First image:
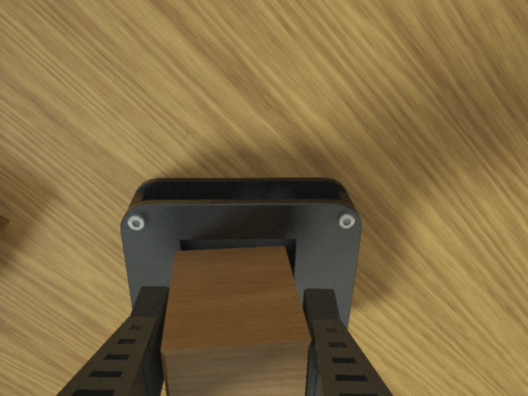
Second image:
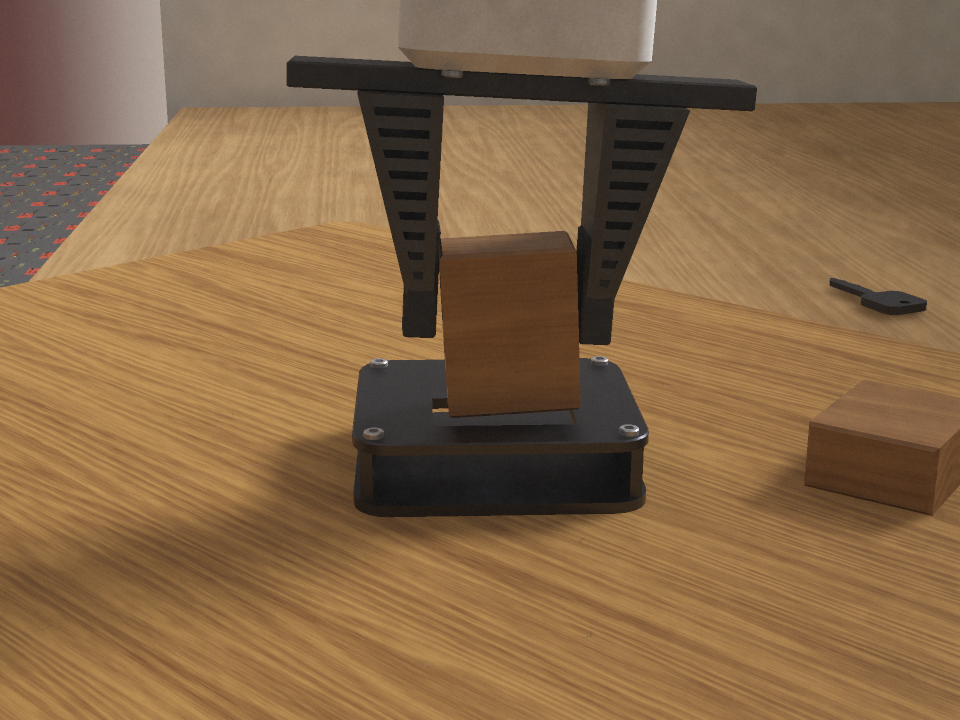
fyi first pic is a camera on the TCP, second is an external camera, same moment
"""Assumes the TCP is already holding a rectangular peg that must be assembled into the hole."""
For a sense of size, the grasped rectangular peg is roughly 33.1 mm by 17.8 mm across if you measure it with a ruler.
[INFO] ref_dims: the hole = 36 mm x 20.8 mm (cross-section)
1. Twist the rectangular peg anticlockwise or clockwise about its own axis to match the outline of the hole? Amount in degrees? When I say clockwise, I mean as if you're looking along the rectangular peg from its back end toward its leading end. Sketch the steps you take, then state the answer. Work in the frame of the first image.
Across its leading end, its midline runs from [180, 274] to [280, 268]
Matched to the hole, that would run from [180, 273] to [280, 269]
So it's rolled about 0°
=> 0°
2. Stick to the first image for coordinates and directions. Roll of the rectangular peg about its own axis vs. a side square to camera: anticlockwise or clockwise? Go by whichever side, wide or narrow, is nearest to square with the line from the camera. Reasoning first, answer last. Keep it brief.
Across its leading end, its midline runs from [180, 274] to [280, 268]
Square to the camera, that would run from [180, 275] to [280, 267]
So it's rolled about 2° clockwise
=> clockwise
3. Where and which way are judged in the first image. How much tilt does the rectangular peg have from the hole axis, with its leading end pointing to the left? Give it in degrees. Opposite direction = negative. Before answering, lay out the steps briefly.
Leading end at [230, 271]
30 mm back along its center line: [235, 339]
If it were straight, that would be at [228, 342]
The difference has a component of 6.6 px to the right
At about 3.99 px/mm, that's 6.6 / 3.99 = 1.7 mm
Its back end leans asin(1.7 / 30) = 3° that way, so its leading end points to the left
=> +3
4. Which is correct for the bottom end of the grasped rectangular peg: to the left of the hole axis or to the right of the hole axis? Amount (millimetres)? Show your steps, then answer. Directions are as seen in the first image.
Leading end at [230, 271], hole at [238, 267]
Gap along the axis ≈ 2.3 mm
Pushed straight in, it lands at [231, 267]
Its miss has a component of 7.6 px to the left
Scale that way ≈ 3.15 px/mm
Offset = 7.6 / 3.15 = 2.4 mm
=> left, 2.4 mm
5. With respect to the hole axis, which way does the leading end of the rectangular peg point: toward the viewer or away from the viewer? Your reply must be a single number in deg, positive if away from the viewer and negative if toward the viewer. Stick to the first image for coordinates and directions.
+2
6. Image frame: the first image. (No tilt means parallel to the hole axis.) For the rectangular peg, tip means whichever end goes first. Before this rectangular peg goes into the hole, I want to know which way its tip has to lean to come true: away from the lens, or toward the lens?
Toward the lens
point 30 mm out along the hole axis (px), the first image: [238, 335]
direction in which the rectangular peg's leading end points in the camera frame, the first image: [-0.10, -0.42, 0.90]
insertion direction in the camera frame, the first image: [-0.04, -0.45, 0.89]
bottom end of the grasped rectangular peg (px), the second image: [512, 402]
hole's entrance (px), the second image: [502, 411]
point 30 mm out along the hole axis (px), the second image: [504, 298]
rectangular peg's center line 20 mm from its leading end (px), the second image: [509, 328]
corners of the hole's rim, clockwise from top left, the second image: [432, 398], [568, 396], [577, 424], [433, 426]
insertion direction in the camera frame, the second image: [0.00, 0.95, 0.31]
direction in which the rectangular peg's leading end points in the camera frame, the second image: [0.05, 0.94, 0.34]
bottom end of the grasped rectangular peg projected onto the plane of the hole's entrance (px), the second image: [512, 410]
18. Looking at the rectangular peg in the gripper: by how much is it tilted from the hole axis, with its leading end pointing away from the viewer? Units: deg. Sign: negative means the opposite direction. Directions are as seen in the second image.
+2
